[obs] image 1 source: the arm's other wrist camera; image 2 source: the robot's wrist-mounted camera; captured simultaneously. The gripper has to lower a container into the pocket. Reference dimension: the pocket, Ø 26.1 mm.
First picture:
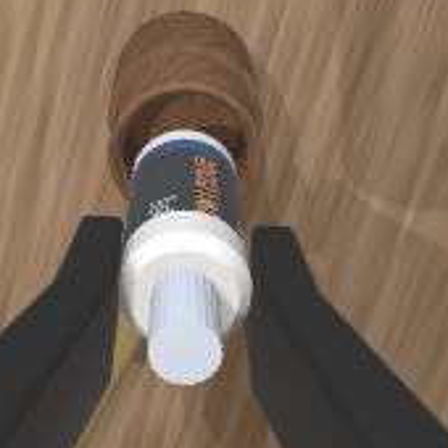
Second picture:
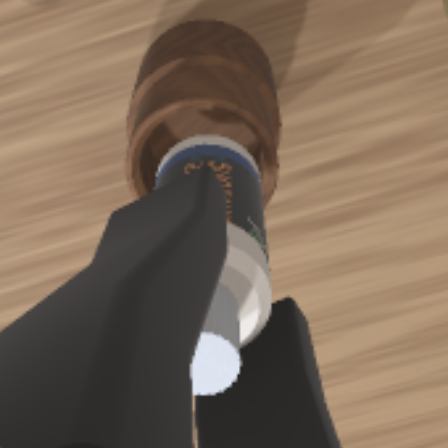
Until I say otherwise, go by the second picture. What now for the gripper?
It's lined up and straight, so slide it straight in.

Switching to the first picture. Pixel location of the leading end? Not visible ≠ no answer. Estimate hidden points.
(184, 173)

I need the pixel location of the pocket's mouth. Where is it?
(185, 156)

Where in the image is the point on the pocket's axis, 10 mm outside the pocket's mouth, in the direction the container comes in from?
(185, 179)

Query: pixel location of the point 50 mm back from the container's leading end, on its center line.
(185, 338)

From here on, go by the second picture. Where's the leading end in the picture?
(208, 177)

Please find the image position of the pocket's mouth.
(201, 170)

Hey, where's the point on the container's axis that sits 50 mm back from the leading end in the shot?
(203, 349)

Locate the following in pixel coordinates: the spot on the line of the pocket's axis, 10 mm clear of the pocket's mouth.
(200, 194)

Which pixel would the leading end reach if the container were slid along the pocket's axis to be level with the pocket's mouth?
(208, 167)

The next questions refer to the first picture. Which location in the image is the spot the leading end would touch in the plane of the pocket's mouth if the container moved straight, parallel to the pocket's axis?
(184, 163)
